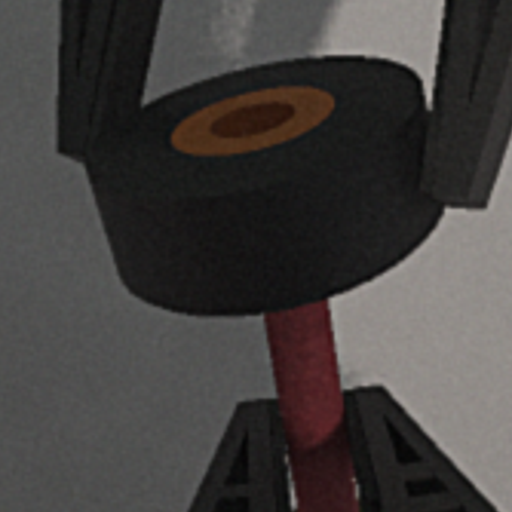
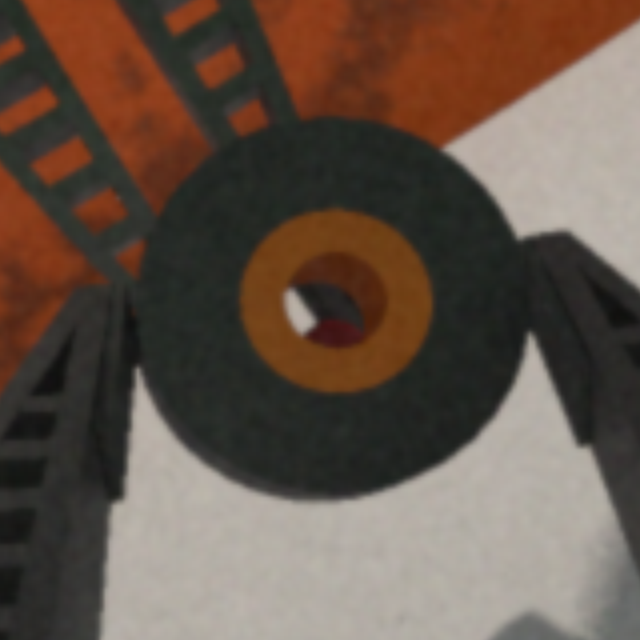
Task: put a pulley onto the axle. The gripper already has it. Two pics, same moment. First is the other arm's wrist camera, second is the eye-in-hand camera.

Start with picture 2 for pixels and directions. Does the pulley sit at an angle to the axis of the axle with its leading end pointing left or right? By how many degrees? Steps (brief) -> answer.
Leading end at x=317, y=325
10 mm back along its center line: x=329, y=309
If it were straight, that would be at x=320, y=311
The difference has a component of 9.6 px right
At about 9.38 px/mm, that's 9.6 / 9.38 = 1.0 mm
Its tail end leans asin(1.0 / 10) = 6° that way, so its leading end points left
Answer: Left, 6°

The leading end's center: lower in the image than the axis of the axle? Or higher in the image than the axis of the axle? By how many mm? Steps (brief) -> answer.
Leading end at x=317, y=325, axle at x=333, y=355
Gap along the axis ≈ 2.2 mm
Pushed straight on, it lands at x=317, y=328
Its miss has a component of 27.2 px up in the image
Scale that way ≈ 8.35 px/mm
Offset = 27.2 / 8.35 = 3.3 mm
Answer: Higher, 3.3 mm

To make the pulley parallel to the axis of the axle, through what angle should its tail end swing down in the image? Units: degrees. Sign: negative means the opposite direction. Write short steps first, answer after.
Leading end at x=317, y=325
10 mm back along its center line: x=329, y=309
If it were straight, that would be at x=320, y=311
The difference has a component of 1.3 px up in the image
At about 8.89 px/mm, that's 1.3 / 8.89 = 0.1 mm
Its tail end leans asin(0.1 / 10) = 1° that way, so its leading end points down in the image
Answer: 1
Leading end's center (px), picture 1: x=281, y=231
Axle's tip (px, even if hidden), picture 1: x=284, y=232
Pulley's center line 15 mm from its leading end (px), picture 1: x=253, y=122
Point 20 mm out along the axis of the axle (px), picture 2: x=340, y=328
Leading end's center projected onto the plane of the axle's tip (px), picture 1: x=284, y=247

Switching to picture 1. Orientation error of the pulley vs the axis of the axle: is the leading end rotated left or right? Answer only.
Right
